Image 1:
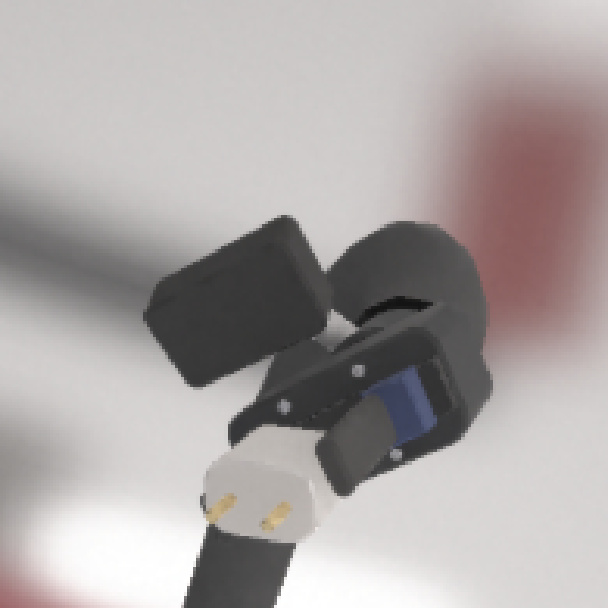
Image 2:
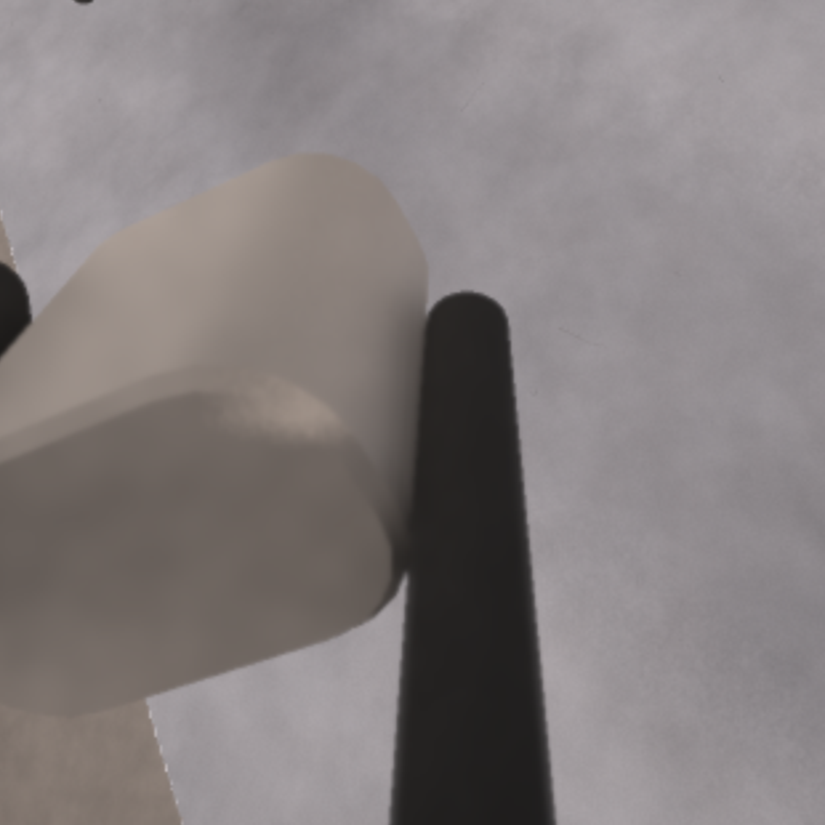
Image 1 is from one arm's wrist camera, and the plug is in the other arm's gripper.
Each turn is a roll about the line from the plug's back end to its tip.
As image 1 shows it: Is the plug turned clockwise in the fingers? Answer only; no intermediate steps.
Yes
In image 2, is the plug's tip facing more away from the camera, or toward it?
Away
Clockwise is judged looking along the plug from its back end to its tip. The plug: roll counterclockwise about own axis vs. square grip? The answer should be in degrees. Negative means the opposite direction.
29
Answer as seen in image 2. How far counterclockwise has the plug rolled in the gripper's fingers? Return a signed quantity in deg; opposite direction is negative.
29
